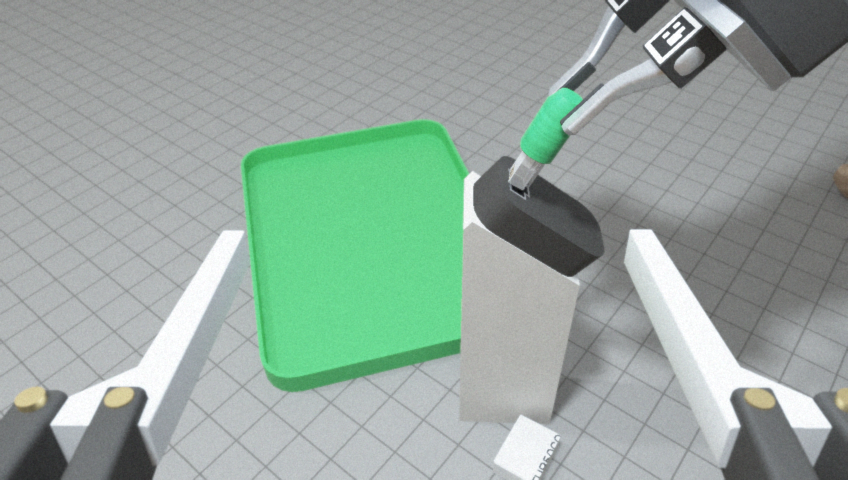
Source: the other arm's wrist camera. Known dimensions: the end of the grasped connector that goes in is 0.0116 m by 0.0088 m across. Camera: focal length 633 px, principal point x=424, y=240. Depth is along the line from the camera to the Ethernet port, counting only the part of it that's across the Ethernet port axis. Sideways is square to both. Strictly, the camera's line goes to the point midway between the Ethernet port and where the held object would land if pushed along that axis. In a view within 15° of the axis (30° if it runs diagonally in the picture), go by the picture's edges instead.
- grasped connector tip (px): x=516, y=179
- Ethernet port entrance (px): x=517, y=184
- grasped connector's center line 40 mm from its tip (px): x=571, y=98
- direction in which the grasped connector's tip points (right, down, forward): [-0.41, 0.69, 0.60]
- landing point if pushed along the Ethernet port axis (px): x=513, y=182
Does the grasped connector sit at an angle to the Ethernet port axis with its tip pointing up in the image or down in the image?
down
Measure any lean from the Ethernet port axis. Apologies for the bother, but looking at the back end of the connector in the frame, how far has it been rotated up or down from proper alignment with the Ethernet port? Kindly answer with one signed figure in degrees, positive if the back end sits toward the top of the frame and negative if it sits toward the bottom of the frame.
+12°
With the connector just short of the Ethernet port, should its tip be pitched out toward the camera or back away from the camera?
Out toward the camera
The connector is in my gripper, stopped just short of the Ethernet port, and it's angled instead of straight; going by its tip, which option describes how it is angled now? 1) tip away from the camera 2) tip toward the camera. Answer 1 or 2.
1
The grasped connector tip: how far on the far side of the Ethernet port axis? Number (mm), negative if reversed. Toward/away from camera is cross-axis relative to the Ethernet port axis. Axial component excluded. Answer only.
-1.0
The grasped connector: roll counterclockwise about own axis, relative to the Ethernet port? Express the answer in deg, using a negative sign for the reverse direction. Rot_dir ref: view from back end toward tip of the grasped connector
-11
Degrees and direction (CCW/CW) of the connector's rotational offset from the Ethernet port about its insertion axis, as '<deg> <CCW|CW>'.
11 CW
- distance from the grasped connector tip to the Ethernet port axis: 1.9 mm
